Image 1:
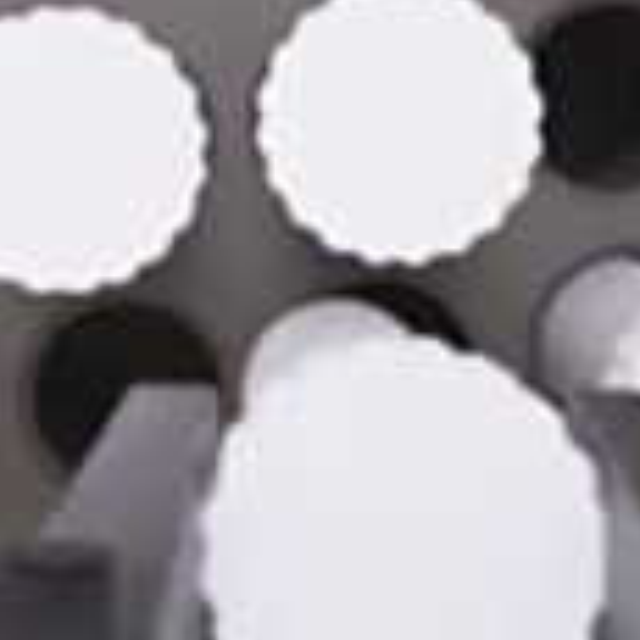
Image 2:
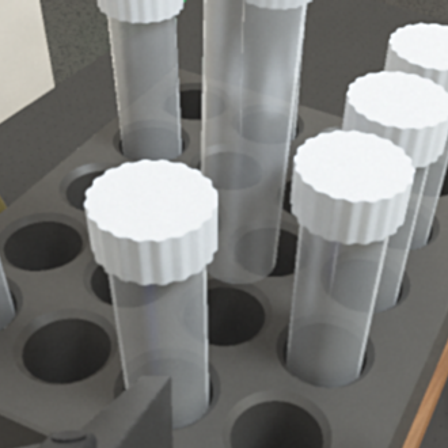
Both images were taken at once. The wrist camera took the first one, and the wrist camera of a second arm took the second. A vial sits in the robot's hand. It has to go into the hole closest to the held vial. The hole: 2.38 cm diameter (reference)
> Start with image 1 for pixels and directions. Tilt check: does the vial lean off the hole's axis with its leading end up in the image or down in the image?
Down

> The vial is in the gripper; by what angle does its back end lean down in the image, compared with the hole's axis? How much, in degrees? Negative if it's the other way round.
-2

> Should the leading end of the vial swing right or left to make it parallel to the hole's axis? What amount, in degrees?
0°
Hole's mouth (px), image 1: (382, 375)
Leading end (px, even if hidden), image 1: (336, 390)
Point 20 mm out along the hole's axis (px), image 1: (394, 397)
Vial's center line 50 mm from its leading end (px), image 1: (357, 441)
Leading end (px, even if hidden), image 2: (237, 259)
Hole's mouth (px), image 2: (224, 310)
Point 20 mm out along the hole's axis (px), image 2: (224, 259)
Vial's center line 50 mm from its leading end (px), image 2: (248, 101)
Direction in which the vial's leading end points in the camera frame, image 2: [-0.10, 0.67, 0.74]
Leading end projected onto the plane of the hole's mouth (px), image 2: (236, 297)
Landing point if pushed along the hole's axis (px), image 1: (330, 375)

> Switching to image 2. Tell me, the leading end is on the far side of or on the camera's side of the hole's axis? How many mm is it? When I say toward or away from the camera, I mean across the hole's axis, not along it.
Far side, 5.4 mm

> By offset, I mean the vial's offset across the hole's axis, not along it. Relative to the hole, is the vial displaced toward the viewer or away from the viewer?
Away from the viewer
